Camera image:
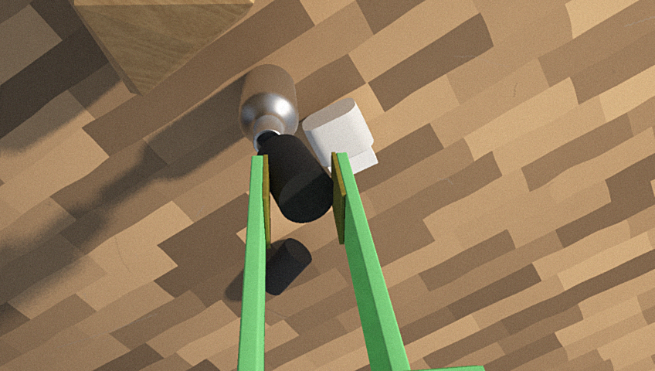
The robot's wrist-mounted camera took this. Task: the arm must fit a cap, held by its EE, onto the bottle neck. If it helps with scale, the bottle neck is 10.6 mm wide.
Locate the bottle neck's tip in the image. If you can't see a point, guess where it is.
(268, 143)
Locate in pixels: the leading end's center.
(281, 158)
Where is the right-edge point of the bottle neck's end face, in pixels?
(283, 143)
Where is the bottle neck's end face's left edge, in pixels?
(253, 143)
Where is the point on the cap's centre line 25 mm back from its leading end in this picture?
(306, 196)
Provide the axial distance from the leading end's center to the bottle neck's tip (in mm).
11.1 mm
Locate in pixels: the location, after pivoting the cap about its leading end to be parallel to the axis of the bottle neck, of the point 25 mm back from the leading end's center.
(283, 198)
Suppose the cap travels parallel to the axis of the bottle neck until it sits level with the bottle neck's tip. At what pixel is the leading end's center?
(280, 143)
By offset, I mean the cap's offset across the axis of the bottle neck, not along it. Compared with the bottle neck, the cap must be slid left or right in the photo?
Left
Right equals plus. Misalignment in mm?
4.3 mm
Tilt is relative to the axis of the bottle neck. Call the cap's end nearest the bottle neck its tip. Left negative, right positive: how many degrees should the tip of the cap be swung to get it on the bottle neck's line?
16°
